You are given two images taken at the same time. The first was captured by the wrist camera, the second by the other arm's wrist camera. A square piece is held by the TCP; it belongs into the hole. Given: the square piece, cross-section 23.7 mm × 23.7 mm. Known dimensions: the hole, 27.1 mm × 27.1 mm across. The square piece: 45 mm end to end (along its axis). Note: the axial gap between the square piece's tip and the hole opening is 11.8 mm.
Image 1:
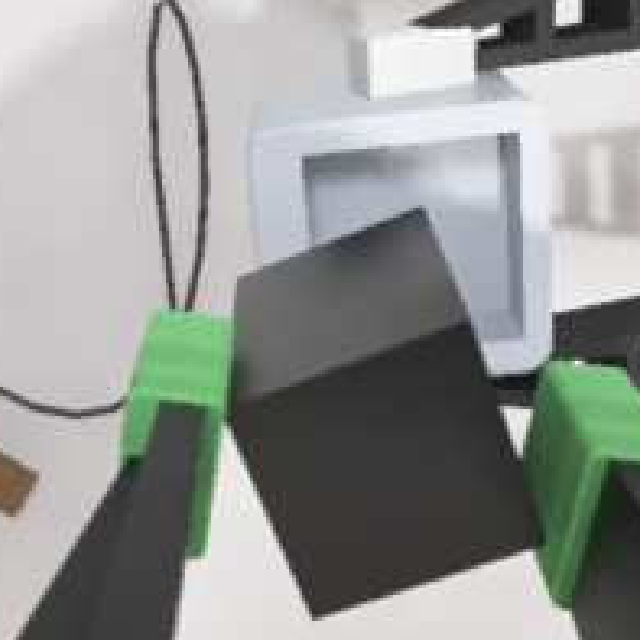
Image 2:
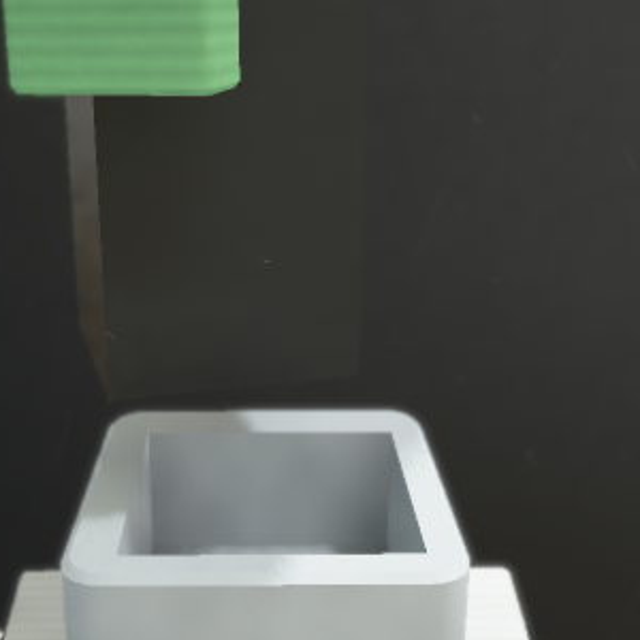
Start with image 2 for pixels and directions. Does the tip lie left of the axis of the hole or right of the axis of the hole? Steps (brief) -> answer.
Tip at (208, 348), hole at (270, 485)
Gap along the axis ≈ 11.8 mm
Pushed straight in, it lands at (211, 453)
Its miss has a component of 58.9 px left
Scale that way ≈ 9.74 px/mm
Offset = 58.9 / 9.74 = 6.0 mm
=> Left

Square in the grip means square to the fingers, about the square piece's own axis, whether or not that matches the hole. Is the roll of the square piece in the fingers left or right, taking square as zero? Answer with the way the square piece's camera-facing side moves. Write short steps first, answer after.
Across its tip, its midline runs from (92, 359) to (318, 338)
Square in the fingers, that would run from (100, 340) to (322, 356)
So it's rolled about 29° right
=> Right

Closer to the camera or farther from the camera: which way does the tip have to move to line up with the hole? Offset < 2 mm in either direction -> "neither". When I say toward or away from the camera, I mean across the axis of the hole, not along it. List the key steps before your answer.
Image 2: tip at (208, 348), hole at (270, 485)
Image 1: tip at (362, 329), hole at (415, 249)
Let g be the gap along the axis, d the offset away from image 2's camera, and s the offset to the right in image 2
s ≈ -6.0 mm
In image 2 it looks 14.0 mm out along the axis: 0.9 g + 0.44 d + 0.01 s = 14.0
In image 1 it looks -9.2 mm across the axis (right is positive): -0.97 d + 0.24 s = -9.2
Solving: g = 11.7 mm, d = 8.0 mm
=> Closer

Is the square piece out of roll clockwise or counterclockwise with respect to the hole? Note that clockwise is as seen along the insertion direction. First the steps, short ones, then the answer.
Across its tip, its midline runs from (92, 359) to (318, 338)
Matched to the hole, that would run from (93, 349) to (324, 348)
So it's rolled about 16° counterclockwise
=> Counterclockwise
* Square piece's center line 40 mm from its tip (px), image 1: (383, 457)
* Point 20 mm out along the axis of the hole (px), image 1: (430, 293)
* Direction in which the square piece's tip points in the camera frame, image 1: [0.08, -0.41, 0.91]
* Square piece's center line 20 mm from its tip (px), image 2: (204, 152)
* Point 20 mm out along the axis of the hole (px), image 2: (269, 291)
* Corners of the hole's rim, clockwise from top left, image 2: (148, 433), (391, 431), (427, 553), (116, 555)
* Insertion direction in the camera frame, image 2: [0.01, 0.95, 0.31]
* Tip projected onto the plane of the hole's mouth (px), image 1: (357, 302)
